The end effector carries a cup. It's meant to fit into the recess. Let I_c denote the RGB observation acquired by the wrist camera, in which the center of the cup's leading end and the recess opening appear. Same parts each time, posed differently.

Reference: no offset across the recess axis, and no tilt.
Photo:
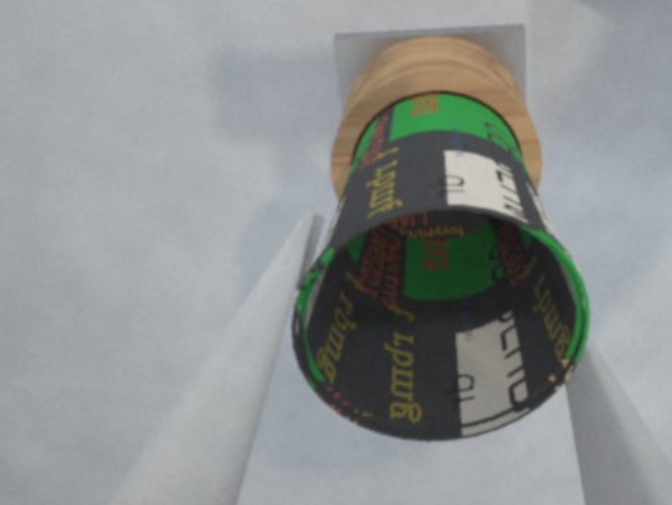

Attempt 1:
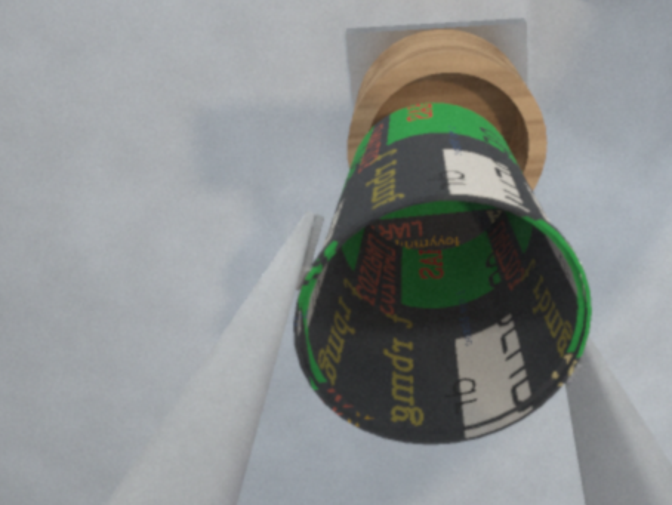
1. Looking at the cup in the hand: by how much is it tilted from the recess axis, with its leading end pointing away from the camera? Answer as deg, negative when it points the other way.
0
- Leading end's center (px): (433, 180)
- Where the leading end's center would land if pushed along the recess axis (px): (432, 165)
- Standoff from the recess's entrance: 12 mm

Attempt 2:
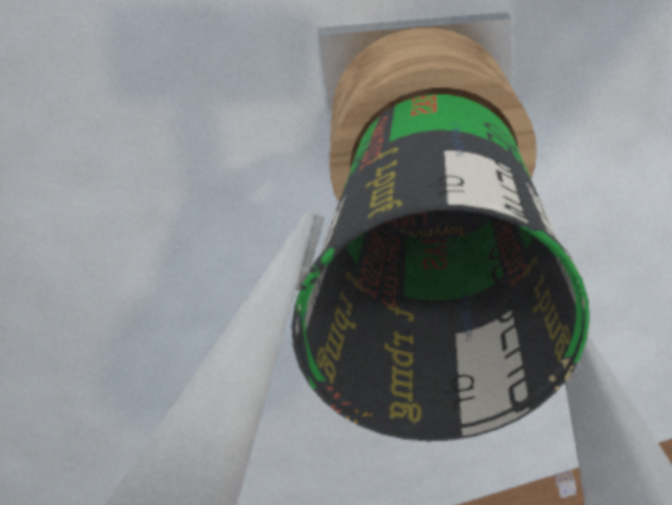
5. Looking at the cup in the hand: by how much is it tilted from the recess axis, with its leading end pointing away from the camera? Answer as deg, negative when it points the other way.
+5
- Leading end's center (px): (438, 171)
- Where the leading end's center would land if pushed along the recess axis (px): (436, 165)
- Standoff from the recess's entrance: 4 mm

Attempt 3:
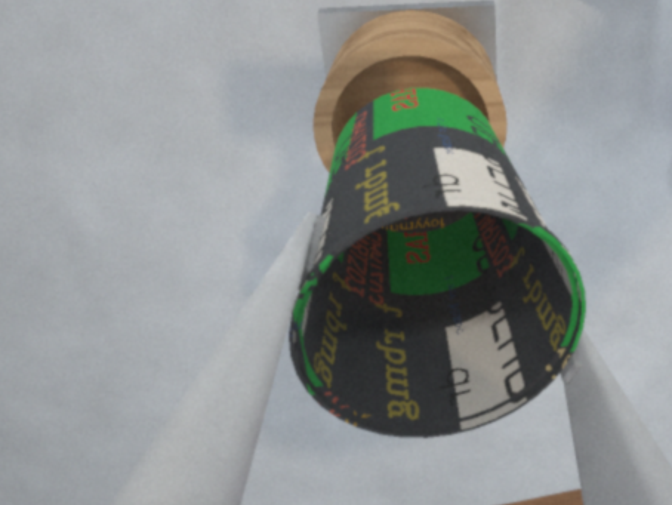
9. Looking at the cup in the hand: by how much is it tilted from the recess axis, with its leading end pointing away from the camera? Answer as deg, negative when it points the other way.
-2
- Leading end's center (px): (418, 164)
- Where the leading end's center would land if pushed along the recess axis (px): (418, 133)
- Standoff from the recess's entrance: 24 mm
